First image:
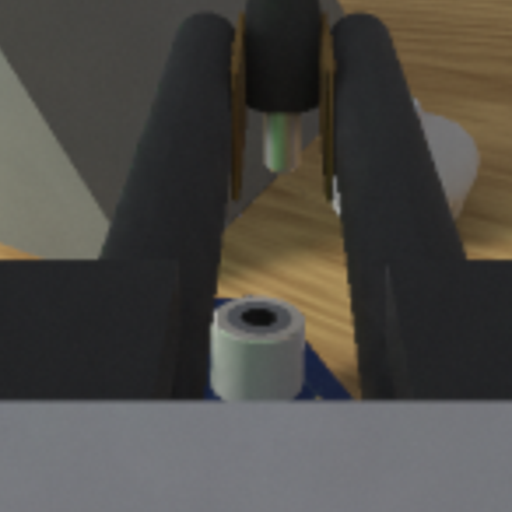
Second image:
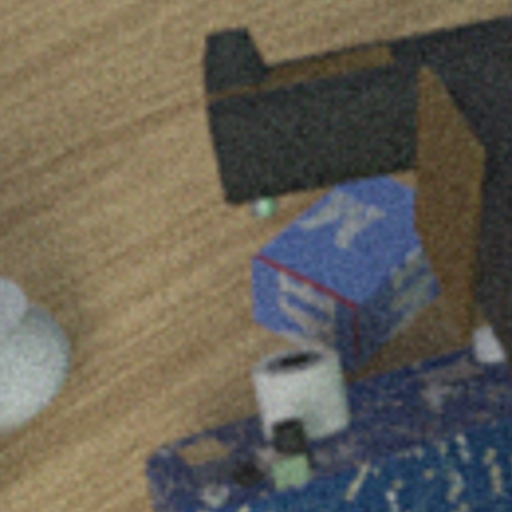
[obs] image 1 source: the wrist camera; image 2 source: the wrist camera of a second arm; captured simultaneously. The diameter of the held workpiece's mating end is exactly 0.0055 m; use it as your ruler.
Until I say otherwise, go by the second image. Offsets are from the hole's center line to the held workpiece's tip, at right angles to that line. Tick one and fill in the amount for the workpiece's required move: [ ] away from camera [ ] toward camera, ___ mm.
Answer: Toward camera, 2.8 mm

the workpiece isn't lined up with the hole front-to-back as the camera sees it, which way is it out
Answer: back, away from the camera

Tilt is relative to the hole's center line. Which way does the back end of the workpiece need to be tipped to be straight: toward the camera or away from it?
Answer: The back end needs to be tipped away from the camera.

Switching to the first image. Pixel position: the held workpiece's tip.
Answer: (282, 168)

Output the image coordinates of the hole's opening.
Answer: (259, 317)

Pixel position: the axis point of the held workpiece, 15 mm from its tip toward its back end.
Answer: (282, 77)

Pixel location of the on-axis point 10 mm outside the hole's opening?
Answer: (261, 262)

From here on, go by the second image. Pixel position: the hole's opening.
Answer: (294, 361)

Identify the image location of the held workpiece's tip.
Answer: (265, 215)

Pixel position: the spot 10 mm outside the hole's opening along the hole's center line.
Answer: (283, 307)

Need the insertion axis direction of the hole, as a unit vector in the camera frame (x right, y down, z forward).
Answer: [0.21, 0.96, 0.17]

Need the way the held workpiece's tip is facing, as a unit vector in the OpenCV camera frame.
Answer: [0.22, 0.95, 0.21]

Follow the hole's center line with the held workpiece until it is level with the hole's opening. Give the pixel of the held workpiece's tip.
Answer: (295, 355)

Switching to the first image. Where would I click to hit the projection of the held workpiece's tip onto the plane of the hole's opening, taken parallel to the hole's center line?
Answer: (276, 318)

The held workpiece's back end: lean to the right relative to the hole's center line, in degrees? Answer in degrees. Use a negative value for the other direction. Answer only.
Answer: -2

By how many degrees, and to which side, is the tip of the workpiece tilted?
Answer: 2° to the right
